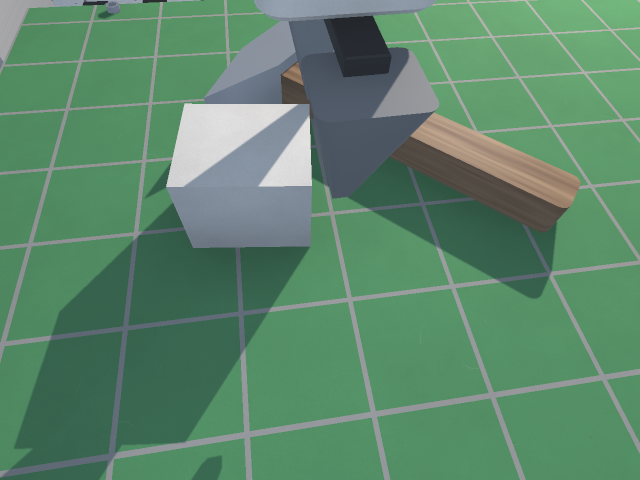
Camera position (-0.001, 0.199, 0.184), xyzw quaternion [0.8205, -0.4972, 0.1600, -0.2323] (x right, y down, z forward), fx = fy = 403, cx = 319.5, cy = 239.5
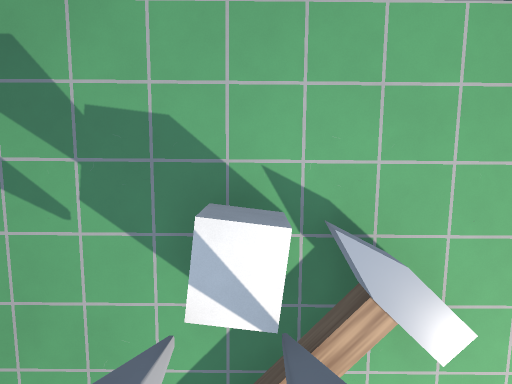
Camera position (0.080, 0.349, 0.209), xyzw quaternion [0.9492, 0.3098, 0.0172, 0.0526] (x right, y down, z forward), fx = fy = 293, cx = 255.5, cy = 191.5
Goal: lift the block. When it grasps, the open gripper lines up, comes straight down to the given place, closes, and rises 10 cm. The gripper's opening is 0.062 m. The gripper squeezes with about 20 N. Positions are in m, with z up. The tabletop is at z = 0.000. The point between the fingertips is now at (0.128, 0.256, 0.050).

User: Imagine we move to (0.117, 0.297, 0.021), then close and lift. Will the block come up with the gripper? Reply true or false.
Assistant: false

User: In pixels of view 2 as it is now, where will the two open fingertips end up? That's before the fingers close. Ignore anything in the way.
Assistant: (208, 257) and (302, 255)

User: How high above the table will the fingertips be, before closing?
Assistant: 0.021 m

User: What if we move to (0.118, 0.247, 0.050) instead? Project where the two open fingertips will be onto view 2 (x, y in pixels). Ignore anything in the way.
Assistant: (152, 343) and (260, 341)

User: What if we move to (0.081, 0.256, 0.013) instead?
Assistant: (133, 270) and (223, 268)

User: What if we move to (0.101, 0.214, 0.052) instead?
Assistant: (94, 373) and (202, 370)

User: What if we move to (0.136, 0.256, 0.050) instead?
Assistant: (187, 349) and (294, 346)

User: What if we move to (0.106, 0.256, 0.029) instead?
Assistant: (155, 301) and (251, 299)

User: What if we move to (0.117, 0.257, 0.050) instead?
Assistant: (160, 328) and (268, 326)

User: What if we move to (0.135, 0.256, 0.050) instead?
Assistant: (185, 347) and (292, 345)
